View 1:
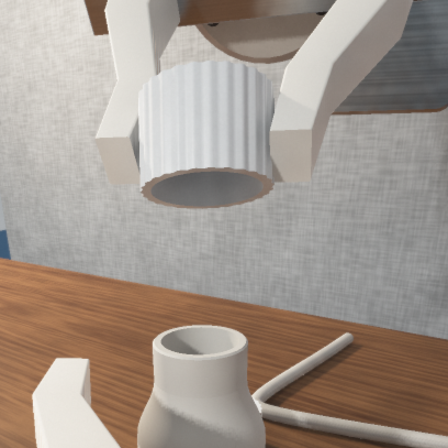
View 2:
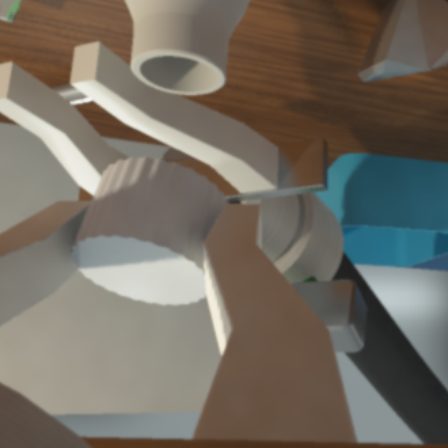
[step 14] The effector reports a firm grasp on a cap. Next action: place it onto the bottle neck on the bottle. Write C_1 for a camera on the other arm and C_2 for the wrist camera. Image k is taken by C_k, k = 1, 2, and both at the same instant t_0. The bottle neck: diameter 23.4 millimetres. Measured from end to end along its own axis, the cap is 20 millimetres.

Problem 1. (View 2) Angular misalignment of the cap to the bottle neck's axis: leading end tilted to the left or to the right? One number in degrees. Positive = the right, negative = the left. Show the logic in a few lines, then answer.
Leading end at (166,199)
10 mm back along its center line: (154,235)
If it were straight, that would be at (163,241)
The difference has a component of 9.1 px to the left
At about 4.6 px/mm, that's 9.1 / 4.6 = 2.0 mm
Its rear end leans asin(2.0 / 10) = 12° that way, so its leading end points to the right
=> 12

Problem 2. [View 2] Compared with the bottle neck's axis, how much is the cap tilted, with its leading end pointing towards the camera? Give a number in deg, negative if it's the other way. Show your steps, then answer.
If it were straight, the cap would be seen about 76° from end-on
It's seen about 58° from end-on
Its rear end leans 76 - 58 = 18° nearer to the camera, so its leading end points further from the camera
=> -18

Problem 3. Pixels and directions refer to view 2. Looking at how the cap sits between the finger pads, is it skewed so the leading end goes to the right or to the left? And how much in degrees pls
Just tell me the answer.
right, 6°

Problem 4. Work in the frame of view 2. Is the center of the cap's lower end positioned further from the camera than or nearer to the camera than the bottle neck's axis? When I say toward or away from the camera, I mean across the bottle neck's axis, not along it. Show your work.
View 2: leading end at (166,199), bottle neck at (179,75)
View 1: leading end at (206,190), bottle neck at (199,340)
Let g be the gap along the axis, d the offset away from view 2's camera, and s the offset to the right in view 2
s ≈ -0.8 mm
In view 2 it looks 28.1 mm out along the axis: 0.9 g + 0.44 d = 28.1
In view 1 it looks 33.1 mm out along the axis: 0.94 g - 0.3 d - 0.18 s = 33.1
Solving: g = 33.5 mm, d = -4.7 mm
=> nearer
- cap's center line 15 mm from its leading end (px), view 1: (205,120)
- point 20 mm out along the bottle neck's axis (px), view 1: (199,257)
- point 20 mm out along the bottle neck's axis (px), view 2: (173,150)
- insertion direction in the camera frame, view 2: [0.02, -0.98, 0.19]
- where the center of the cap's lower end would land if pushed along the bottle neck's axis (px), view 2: (176,65)
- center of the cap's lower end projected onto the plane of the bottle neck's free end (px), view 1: (207,333)

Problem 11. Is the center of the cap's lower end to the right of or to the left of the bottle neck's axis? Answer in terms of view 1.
right

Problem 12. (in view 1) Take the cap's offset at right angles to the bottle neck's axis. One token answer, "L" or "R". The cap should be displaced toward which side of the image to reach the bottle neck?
L

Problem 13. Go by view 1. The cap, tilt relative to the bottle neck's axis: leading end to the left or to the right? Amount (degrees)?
0°
